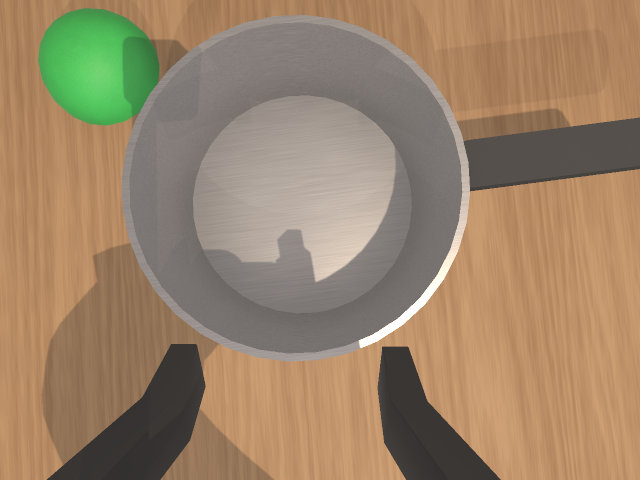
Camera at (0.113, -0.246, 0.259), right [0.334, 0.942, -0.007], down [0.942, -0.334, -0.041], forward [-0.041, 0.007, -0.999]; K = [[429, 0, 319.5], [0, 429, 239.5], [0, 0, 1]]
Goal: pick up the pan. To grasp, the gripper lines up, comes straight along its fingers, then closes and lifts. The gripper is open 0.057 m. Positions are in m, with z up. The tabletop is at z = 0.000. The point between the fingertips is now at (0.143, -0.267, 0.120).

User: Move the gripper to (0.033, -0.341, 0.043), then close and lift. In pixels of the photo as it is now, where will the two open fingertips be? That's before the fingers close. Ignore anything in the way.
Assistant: (38, 170) and (149, 171)

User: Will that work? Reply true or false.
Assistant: false

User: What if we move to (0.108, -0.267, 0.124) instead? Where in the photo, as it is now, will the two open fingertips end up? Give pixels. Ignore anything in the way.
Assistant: (161, 263) and (343, 265)

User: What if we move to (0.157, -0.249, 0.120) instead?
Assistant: (268, 389) and (447, 391)
